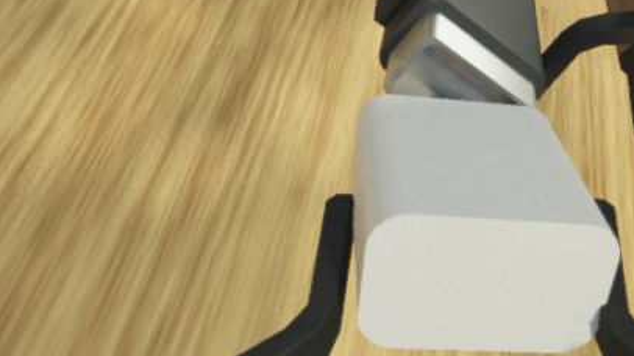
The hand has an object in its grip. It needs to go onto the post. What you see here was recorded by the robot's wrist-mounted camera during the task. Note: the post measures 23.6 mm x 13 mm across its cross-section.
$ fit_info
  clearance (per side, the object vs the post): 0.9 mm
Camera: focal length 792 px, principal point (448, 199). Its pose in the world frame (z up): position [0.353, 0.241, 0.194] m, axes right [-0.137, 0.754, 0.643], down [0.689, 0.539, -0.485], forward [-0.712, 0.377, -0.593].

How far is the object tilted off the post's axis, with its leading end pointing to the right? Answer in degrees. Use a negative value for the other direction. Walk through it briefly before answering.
Leading end at (450, 156)
30 mm back along its center line: (483, 271)
If it were straight, that would be at (442, 297)
The difference has a component of 40.2 px to the right
At about 8.46 px/mm, that's 40.2 / 8.46 = 4.8 mm
Its rear end leans asin(4.8 / 30) = 9° that way, so its leading end points to the left
So: -9
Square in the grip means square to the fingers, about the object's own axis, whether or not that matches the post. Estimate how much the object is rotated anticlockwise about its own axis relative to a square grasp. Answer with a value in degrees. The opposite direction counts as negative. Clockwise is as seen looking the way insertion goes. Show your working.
Across its leading end, its midline runs from (353, 148) to (542, 163)
Square in the fingers, that would run from (353, 161) to (544, 150)
So it's rolled about 8° clockwise
So: -8
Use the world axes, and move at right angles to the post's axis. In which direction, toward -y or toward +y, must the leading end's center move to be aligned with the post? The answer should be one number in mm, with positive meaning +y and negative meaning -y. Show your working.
Move to the right ≈ 1.3 mm, along [-0.10, 0.78, 0.62]
Move away from the viewer ≈ -1.7 mm, along [0.12, 0.63, -0.77]
y: 1.3 × 0.78 + -1.7 × 0.63 = -0.1 mm
So: -0.1
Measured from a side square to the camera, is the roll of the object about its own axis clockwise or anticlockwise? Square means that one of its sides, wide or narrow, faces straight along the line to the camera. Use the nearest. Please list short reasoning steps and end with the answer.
Across its leading end, its midline runs from (353, 148) to (542, 163)
Square to the camera, that would run from (357, 183) to (542, 128)
So it's rolled about 23° clockwise
So: Clockwise
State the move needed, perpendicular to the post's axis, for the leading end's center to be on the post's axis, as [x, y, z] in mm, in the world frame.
[-0.3, -0.1, 2.1]
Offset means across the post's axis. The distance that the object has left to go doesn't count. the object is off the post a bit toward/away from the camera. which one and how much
away, 1.7 mm
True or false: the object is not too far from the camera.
False
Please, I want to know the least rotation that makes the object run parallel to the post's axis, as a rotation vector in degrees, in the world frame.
[0, 12, -2]
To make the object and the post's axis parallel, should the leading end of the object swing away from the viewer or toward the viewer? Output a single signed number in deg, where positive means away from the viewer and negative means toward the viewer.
-8
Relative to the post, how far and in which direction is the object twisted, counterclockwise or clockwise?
It's twisted 30° counterclockwise.
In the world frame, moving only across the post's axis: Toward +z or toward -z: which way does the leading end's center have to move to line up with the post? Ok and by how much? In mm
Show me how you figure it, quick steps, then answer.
Move to the right ≈ 1.3 mm, along [-0.10, 0.78, 0.62]
Move away from the viewer ≈ -1.7 mm, along [0.12, 0.63, -0.77]
z: 1.3 × 0.62 + -1.7 × -0.77 = 2.1 mm
So: +z, 2.1 mm
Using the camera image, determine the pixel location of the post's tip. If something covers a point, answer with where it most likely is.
(461, 102)
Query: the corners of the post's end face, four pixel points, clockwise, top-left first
(428, 30), (542, 116), (490, 166), (378, 88)
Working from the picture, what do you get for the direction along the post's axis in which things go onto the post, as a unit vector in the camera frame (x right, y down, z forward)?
[0.03, -0.60, 0.80]
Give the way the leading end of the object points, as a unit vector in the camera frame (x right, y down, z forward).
[-0.13, -0.50, 0.86]
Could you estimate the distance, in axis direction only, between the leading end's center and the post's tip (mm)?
12.8 mm
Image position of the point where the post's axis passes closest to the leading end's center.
(459, 146)
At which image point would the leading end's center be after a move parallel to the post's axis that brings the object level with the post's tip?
(452, 111)
